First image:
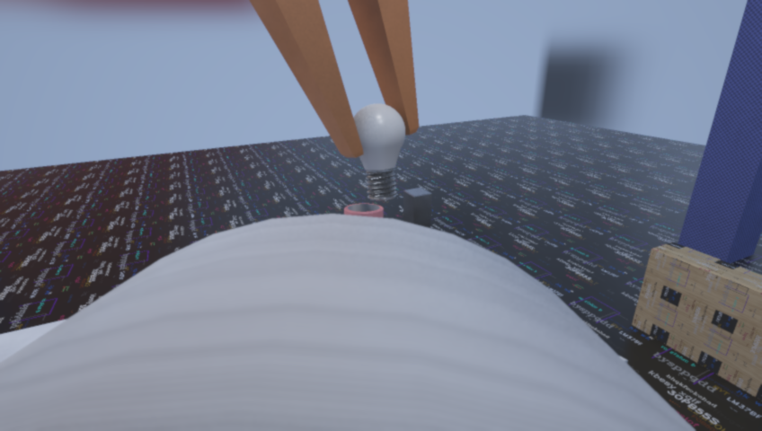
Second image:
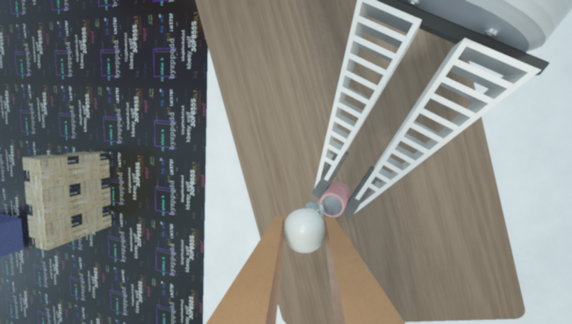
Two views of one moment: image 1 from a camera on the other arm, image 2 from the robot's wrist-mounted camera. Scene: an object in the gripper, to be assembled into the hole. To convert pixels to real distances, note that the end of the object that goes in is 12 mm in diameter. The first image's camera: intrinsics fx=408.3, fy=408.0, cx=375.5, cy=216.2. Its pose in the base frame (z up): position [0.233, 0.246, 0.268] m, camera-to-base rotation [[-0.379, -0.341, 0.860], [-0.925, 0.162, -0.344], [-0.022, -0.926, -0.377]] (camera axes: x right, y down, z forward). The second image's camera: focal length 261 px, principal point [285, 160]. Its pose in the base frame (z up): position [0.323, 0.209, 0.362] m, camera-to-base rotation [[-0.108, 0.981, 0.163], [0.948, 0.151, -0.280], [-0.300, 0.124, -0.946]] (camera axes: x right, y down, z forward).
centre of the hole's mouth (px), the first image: [363, 207]
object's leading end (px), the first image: [382, 197]
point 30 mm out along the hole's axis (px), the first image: [363, 128]
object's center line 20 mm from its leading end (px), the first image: [378, 146]
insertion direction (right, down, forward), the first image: [0.00, 0.96, 0.26]
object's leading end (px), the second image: [314, 209]
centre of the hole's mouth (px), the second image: [331, 205]
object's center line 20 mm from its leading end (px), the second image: [306, 225]
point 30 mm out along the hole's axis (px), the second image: [318, 228]
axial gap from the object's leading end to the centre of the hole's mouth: 3 mm
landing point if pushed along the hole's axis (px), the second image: [315, 207]
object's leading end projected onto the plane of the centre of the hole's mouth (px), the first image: [382, 203]
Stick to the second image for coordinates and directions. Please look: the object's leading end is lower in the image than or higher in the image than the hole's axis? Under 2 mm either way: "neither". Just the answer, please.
lower
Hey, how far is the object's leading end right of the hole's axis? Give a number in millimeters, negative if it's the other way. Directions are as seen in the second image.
-9
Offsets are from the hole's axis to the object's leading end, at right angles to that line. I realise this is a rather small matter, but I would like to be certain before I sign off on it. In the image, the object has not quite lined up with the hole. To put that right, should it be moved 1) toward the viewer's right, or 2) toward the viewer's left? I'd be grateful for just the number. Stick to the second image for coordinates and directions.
1
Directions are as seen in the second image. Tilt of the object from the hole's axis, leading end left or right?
left
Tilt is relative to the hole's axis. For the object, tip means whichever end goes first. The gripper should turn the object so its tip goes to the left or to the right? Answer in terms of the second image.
So the tip goes to the right.
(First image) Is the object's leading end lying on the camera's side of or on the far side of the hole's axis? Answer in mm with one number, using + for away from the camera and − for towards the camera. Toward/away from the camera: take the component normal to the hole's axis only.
+7
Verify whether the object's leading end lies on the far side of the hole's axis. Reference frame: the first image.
yes
